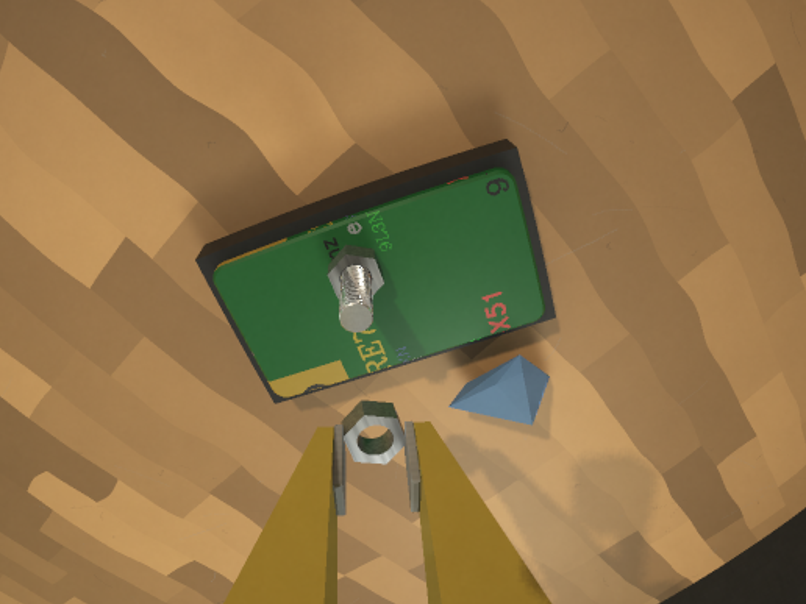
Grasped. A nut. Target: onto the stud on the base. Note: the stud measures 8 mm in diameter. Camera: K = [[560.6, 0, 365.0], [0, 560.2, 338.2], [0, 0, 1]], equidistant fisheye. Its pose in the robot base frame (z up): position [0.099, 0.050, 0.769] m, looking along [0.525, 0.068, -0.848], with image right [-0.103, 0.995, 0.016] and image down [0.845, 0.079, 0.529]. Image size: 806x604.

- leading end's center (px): [372, 423]
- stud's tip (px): [356, 318]
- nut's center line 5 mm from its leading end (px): [374, 436]
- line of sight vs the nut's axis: 34°
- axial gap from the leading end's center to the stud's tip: 9 mm
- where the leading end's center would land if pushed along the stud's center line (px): [371, 399]
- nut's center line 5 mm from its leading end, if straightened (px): [372, 438]
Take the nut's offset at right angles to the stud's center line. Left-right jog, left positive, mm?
3 mm
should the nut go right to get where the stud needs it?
no
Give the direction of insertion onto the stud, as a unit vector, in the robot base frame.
[0.00, 0.00, -1.00]
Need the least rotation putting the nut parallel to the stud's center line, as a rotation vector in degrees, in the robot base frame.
[4, 8, 0]
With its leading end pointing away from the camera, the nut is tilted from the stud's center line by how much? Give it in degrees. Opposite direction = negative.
7
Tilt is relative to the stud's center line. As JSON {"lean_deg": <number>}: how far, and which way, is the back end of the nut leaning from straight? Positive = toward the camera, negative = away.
{"lean_deg": 7}
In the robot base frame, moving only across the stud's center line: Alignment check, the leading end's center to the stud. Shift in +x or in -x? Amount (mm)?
-x, 23 mm
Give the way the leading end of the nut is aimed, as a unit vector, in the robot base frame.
[0.13, -0.07, -0.99]
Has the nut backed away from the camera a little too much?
Yes
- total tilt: 9°
